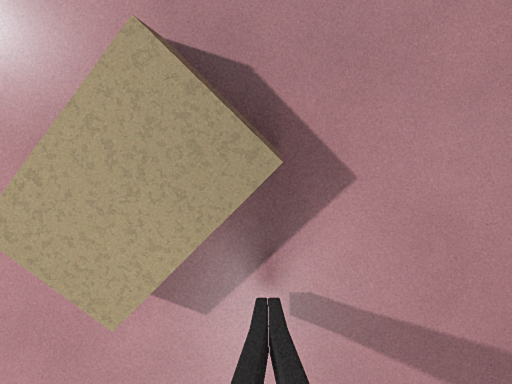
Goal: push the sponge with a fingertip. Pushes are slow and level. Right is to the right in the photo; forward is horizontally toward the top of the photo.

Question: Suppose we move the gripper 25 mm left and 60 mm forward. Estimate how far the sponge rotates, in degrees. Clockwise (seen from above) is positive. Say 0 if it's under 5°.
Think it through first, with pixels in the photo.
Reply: The push goes from (268, 310) to (204, 176).
In the photo, it goes mostly up.
The center of mass is at (137, 188).
The push's line passes right of the center of mass.
Pushing up, right of the center of mass, turns it counterclockwise.
Answer: -22

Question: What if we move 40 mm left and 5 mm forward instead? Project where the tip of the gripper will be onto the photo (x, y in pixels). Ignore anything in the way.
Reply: (175, 298)
